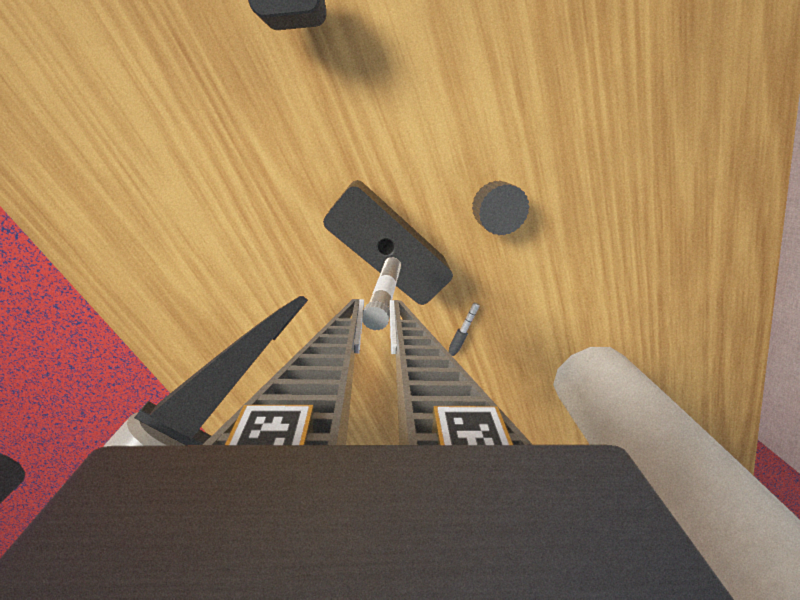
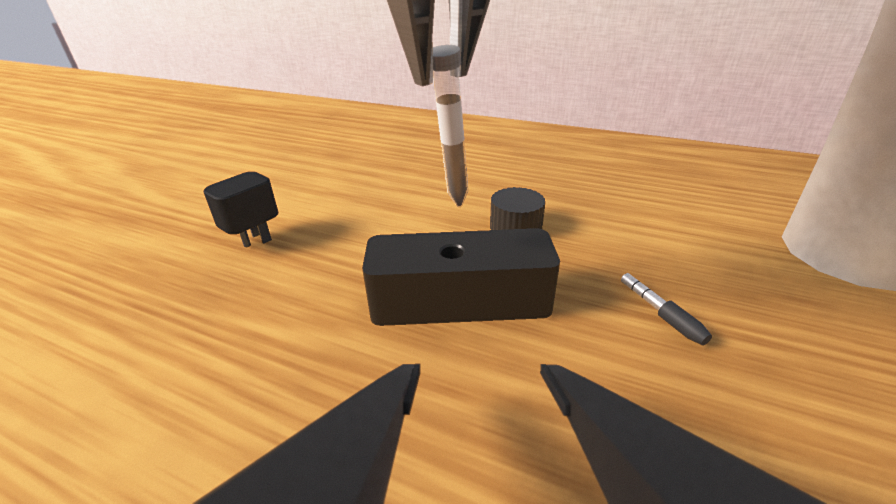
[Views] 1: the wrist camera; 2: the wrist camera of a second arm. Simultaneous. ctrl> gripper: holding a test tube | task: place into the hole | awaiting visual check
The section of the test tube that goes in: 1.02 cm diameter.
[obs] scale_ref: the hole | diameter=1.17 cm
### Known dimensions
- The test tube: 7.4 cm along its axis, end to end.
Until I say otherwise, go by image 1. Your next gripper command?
Tilt the test tube's tail end 9° right, pivoting on its tip. Shift the test tube 5.2 mm left and 0.8 mm closer to the camera. Then slide it straight in.
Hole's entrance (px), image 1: (386, 247)
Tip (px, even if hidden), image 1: (394, 259)
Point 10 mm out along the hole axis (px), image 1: (386, 251)
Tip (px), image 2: (459, 206)
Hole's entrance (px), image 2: (452, 251)
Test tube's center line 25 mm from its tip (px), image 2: (454, 162)
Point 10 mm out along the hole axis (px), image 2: (451, 234)
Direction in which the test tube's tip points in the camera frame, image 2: [0.10, 0.73, 0.68]
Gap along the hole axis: 24.6 mm
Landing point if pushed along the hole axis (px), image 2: (459, 247)
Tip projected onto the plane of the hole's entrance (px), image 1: (393, 248)

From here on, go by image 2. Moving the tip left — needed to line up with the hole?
Yes

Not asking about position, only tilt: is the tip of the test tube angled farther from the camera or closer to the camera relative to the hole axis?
Farther
